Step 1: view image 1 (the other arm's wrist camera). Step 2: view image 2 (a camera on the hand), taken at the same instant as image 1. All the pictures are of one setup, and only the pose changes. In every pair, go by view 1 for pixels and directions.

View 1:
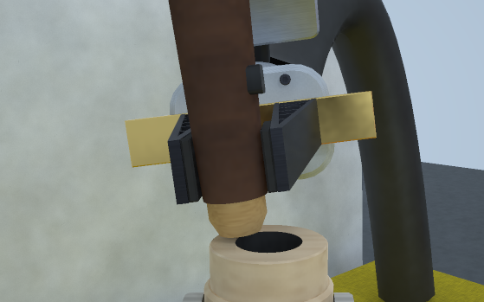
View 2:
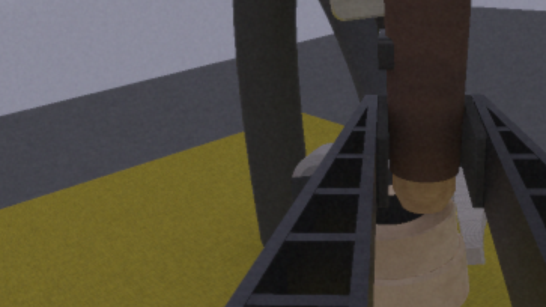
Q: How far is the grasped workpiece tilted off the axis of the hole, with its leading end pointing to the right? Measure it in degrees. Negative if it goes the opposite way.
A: +7
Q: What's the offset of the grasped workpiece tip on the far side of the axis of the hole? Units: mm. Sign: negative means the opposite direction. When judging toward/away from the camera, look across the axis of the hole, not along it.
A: +3
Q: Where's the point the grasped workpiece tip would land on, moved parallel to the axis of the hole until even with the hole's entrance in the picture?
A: [240, 238]
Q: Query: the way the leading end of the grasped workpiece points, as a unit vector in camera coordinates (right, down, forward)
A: [0.12, 0.99, 0.11]

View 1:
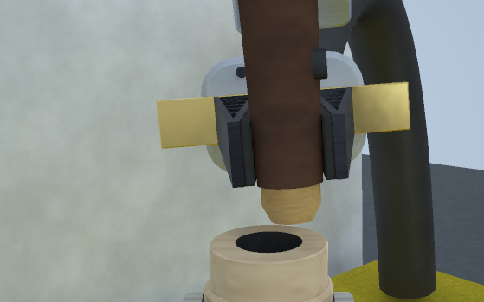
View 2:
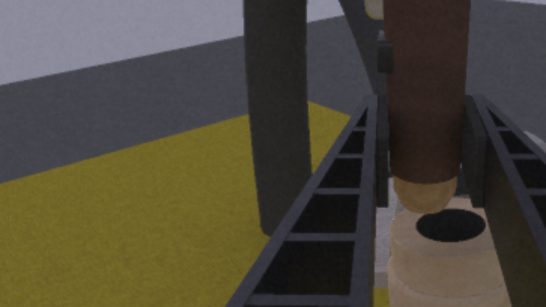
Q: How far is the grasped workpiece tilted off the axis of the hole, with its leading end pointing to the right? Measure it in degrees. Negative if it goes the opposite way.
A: +4
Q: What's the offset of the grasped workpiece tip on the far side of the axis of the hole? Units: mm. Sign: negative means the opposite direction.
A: -1
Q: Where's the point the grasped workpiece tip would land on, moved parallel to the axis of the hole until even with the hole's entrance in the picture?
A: [292, 242]
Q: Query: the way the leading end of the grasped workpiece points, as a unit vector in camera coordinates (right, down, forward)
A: [0.06, 0.99, 0.09]

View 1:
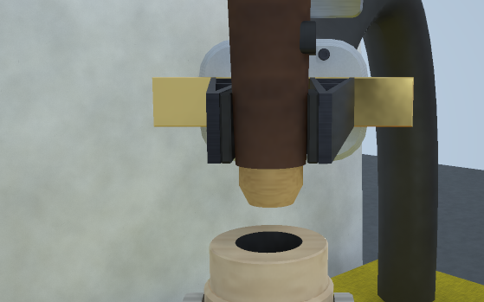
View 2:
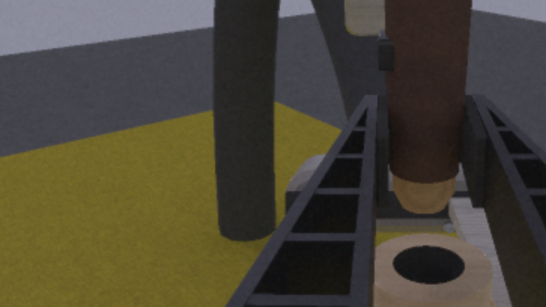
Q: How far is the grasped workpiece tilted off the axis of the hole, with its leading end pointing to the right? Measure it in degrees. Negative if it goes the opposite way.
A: 0
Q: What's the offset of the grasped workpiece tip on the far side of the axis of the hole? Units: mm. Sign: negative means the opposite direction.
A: -8
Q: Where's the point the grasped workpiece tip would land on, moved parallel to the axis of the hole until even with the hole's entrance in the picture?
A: [271, 251]
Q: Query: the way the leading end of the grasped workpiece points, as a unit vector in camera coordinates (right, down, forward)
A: [0.00, 0.99, 0.11]

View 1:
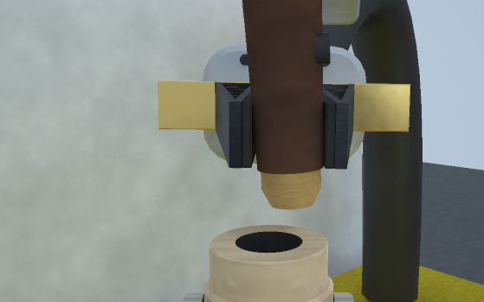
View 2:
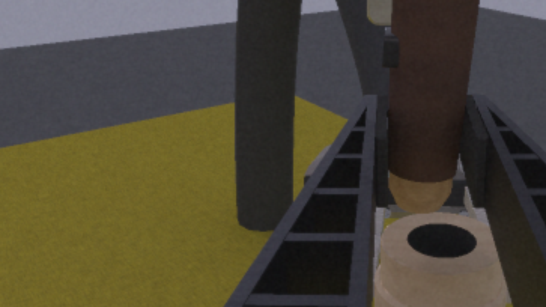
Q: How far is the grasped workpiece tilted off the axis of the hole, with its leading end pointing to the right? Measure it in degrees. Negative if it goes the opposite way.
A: +3
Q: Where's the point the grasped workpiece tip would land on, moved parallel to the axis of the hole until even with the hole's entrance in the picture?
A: [292, 241]
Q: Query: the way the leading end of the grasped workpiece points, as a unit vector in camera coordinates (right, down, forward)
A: [0.05, 0.99, 0.13]
